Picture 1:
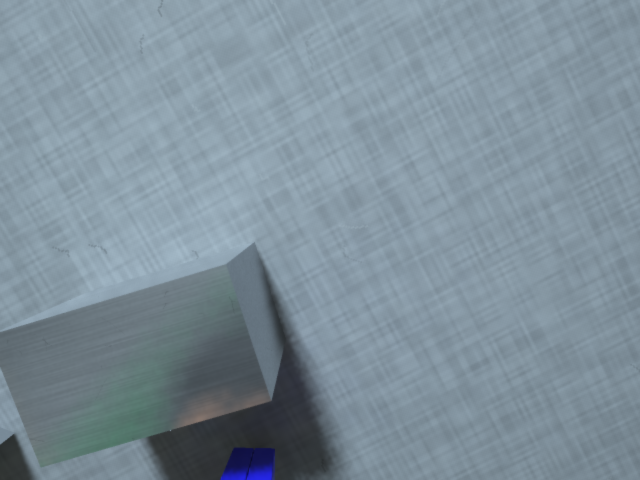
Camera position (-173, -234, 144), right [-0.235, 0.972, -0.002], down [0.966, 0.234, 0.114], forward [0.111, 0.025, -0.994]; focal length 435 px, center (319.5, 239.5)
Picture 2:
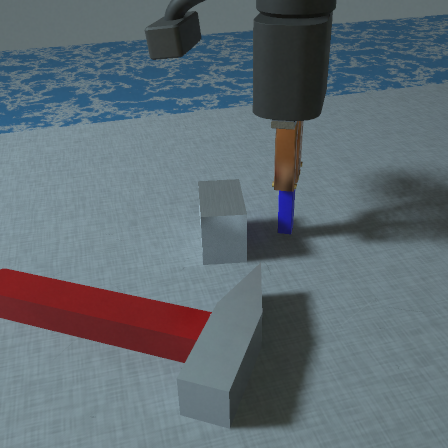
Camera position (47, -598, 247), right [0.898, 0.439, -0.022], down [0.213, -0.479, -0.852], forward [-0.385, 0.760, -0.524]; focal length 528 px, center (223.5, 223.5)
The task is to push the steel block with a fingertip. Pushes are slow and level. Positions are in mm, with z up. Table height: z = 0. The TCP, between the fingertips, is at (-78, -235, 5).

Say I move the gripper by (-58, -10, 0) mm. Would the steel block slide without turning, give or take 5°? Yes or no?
No

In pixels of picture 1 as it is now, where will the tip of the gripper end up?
(263, 295)

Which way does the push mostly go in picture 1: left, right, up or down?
up
